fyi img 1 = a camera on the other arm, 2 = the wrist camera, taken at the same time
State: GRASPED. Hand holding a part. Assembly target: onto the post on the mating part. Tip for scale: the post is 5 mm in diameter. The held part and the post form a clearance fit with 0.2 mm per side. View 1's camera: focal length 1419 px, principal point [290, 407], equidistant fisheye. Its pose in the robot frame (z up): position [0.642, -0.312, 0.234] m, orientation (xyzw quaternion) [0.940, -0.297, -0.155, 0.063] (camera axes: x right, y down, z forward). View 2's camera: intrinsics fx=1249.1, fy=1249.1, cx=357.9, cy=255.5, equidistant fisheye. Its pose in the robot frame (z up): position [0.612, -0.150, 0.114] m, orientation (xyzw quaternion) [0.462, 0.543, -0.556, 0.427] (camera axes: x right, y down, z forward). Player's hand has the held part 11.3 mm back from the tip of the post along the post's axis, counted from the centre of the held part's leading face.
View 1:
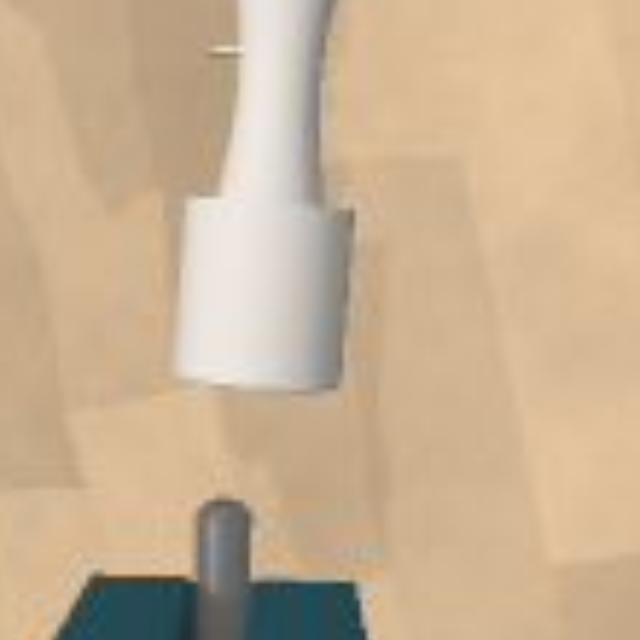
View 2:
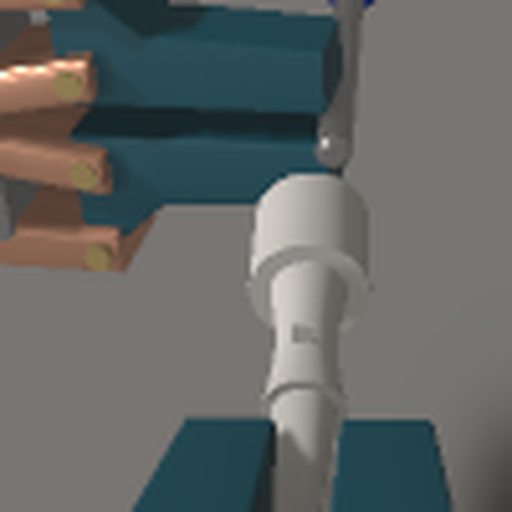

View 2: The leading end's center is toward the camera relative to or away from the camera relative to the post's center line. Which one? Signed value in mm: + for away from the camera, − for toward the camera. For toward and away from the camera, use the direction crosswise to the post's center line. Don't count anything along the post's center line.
3.2
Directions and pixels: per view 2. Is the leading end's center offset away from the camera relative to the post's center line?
yes
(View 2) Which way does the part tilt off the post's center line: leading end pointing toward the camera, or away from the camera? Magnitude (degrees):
toward, 3 deg
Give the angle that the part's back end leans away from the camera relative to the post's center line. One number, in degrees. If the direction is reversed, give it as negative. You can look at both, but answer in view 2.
3
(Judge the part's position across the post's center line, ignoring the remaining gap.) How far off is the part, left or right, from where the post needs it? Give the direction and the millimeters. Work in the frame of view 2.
1.9 mm left
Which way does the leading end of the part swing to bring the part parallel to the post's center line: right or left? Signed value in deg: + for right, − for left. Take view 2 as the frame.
2
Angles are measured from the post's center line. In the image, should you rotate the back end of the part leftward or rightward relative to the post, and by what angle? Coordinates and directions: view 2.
Leftward, 2°
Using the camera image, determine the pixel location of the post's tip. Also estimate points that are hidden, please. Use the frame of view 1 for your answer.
[224, 501]
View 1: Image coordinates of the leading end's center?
[256, 381]
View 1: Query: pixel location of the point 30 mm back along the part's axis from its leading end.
[283, 36]
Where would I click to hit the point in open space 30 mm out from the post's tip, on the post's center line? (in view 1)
[229, 165]
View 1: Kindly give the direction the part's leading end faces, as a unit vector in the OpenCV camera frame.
[-0.08, 0.99, 0.12]
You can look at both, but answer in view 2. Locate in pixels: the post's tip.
[333, 155]
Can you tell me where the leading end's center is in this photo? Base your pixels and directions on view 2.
[312, 218]
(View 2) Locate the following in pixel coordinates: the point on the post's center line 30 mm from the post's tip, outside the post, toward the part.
[320, 284]
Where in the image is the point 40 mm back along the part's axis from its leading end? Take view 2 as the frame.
[302, 440]
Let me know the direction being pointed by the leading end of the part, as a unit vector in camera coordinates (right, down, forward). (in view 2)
[0.00, -0.61, 0.79]
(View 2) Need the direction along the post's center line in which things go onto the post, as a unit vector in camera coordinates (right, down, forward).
[0.03, -0.56, 0.83]
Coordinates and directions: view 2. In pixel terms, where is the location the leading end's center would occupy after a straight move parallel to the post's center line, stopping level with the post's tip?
[317, 174]
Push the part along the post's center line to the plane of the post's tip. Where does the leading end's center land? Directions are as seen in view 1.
[254, 508]
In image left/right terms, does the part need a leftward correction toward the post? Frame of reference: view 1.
Yes
